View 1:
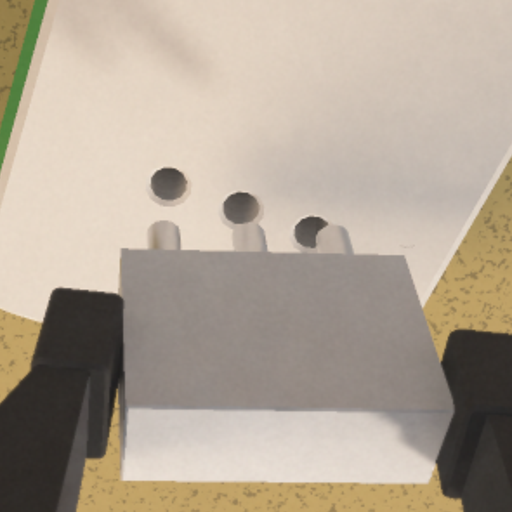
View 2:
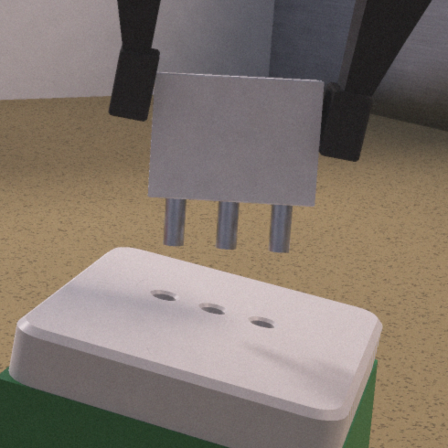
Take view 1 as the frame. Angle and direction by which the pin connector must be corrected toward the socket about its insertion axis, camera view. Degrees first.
14° clockwise
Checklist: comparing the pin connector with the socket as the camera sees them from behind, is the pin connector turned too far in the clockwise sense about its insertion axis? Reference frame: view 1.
No
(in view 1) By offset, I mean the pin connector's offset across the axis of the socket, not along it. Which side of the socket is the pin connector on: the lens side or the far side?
the lens side
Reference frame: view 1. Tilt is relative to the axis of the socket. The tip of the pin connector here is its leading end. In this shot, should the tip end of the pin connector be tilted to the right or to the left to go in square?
It should be tilted to the right.
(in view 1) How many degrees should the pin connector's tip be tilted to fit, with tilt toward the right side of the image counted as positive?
7°
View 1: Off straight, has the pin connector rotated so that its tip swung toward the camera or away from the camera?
Toward the camera
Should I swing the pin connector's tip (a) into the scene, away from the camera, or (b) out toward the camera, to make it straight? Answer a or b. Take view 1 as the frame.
a
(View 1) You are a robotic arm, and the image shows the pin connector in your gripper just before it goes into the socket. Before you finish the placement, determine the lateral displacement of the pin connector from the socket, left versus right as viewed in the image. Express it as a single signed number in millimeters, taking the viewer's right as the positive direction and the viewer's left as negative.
+1.1 mm
